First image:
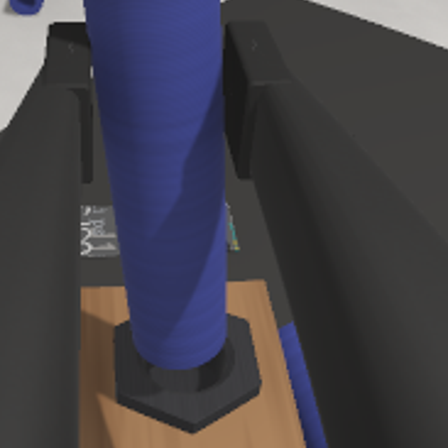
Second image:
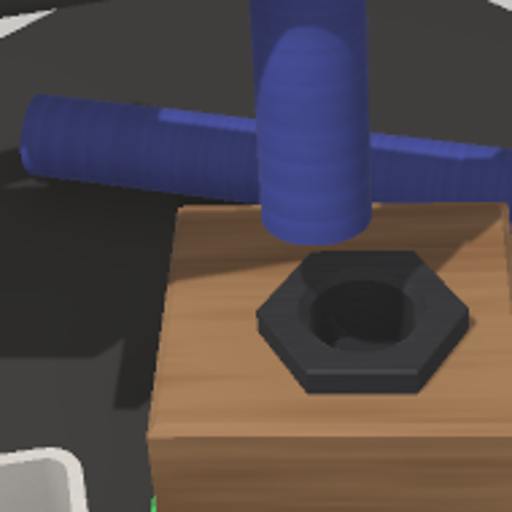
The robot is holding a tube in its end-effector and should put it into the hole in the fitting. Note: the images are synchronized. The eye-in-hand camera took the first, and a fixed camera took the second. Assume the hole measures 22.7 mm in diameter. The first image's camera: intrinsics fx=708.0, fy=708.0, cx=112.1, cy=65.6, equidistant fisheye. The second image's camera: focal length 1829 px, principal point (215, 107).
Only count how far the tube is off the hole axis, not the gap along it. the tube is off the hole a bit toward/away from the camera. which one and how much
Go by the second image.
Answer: away, 4.4 mm

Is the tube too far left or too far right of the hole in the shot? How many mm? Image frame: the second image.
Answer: Left, 8.5 mm

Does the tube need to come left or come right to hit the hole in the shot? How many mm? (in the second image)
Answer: Right, 8.5 mm

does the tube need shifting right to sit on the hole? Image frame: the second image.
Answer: yes

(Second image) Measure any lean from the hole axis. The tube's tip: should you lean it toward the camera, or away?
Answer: away
